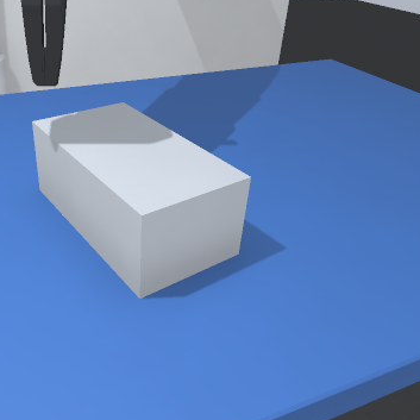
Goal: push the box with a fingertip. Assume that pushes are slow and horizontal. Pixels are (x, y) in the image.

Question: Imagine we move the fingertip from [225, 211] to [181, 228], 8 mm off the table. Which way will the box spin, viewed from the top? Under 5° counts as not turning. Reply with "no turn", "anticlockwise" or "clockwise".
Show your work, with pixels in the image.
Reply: In the image, it goes mostly left.
The center of mass is at [130, 184]. Projected to the push's height, it's at [130, 211].
The push's line passes below the center of mass.
Pushing left, below the center of mass, turns it clockwise.
Answer: clockwise
